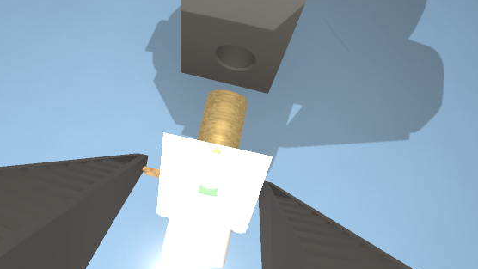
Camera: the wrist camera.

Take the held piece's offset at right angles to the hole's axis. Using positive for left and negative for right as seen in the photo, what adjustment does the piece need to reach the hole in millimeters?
+1.1 mm
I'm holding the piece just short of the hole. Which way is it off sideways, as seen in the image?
Right.
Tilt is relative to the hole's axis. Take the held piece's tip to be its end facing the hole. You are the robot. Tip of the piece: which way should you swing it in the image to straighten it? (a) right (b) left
a
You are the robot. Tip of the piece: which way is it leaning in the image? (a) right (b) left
b
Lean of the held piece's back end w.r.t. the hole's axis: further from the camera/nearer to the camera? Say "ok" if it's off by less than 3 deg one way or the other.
Further
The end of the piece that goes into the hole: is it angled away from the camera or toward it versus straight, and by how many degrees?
Toward the camera, 6°
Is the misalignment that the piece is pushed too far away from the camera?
No
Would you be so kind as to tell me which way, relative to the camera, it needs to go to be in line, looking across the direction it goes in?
Away from the camera
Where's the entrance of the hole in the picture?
(235, 58)
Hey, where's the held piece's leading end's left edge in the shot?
(208, 94)
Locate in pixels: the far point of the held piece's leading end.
(226, 105)
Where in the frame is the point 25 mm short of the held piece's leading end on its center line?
(213, 162)
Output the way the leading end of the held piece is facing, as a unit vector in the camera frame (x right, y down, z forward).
[0.21, -0.94, 0.27]
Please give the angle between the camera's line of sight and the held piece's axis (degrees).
67 deg
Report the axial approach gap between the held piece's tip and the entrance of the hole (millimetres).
20.3 mm
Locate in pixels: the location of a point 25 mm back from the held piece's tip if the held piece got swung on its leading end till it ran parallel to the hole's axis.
(212, 160)
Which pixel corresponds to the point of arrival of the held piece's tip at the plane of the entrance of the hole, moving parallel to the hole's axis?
(238, 55)
